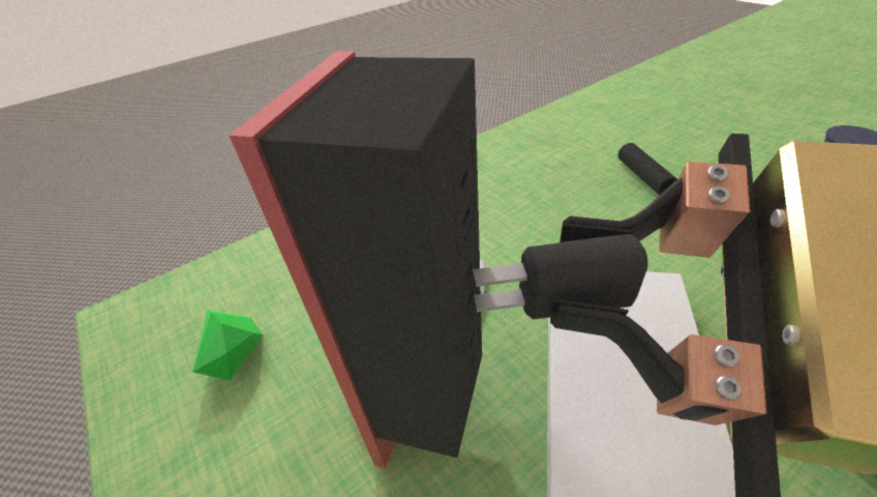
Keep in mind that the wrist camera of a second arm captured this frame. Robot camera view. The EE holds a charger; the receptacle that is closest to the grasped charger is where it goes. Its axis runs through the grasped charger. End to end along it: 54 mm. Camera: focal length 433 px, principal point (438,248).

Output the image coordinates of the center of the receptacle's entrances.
(469,286)
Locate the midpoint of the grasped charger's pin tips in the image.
(473,291)
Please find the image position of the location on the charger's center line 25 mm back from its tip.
(548,281)
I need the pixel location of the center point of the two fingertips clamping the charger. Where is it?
(556,271)
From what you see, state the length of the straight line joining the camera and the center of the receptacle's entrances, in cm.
14.3 cm
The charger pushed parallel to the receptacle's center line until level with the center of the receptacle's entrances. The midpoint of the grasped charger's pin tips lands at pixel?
(470,290)
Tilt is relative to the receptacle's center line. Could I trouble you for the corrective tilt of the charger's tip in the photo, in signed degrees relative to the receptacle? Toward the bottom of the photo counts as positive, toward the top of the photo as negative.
-16°
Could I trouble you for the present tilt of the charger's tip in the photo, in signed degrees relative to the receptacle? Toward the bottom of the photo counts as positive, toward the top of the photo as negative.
+16°
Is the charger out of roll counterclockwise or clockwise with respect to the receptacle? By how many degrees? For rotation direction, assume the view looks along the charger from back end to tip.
1° counterclockwise
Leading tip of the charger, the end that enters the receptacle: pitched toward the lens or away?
Toward the lens
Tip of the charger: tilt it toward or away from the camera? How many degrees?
Away, 15°
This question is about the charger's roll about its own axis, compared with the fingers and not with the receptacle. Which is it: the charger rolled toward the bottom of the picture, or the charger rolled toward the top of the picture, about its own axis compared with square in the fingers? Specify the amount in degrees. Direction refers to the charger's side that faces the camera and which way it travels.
22° up
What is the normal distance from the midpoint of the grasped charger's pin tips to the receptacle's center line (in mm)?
2.4
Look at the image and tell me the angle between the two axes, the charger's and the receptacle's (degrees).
21
